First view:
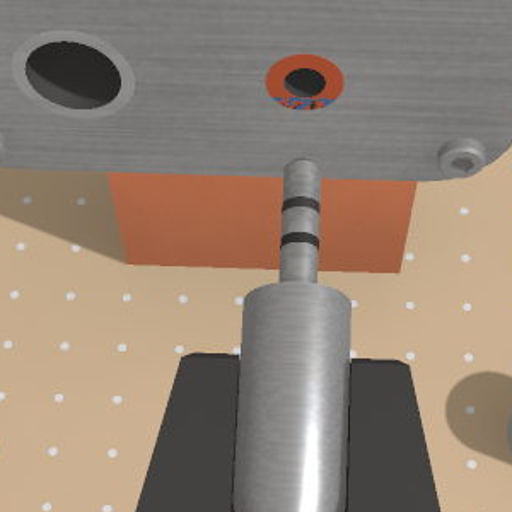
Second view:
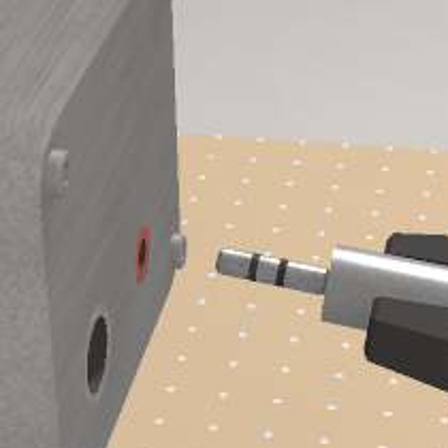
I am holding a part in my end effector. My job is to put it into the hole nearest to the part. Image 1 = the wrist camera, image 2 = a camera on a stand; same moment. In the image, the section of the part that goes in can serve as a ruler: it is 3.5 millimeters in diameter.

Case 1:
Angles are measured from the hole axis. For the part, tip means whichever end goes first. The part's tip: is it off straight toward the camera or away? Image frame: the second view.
Toward, by 4°.
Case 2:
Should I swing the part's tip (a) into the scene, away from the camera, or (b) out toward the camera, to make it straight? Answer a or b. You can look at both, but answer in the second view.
a
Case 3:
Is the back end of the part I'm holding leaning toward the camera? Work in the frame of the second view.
No.
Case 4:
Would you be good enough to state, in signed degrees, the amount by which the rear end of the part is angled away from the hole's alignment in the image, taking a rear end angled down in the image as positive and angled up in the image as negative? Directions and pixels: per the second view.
+6°
